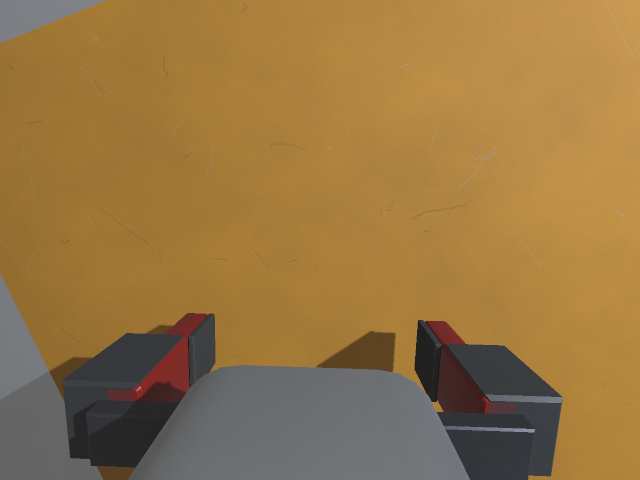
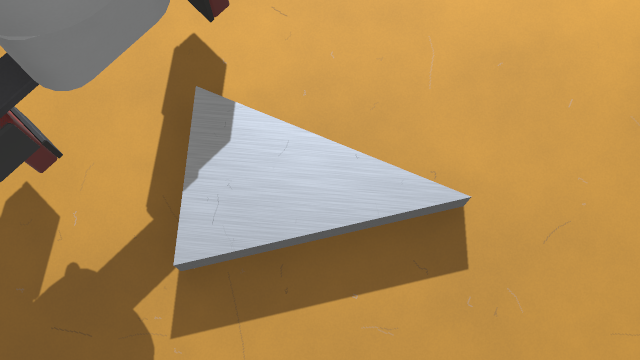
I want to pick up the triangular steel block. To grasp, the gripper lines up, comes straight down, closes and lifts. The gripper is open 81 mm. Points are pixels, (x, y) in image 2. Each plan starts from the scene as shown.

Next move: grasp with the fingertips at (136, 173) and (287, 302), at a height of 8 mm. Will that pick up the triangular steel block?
No.

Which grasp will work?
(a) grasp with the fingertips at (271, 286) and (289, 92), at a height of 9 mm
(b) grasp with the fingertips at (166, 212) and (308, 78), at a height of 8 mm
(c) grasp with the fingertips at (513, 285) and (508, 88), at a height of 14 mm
(a)
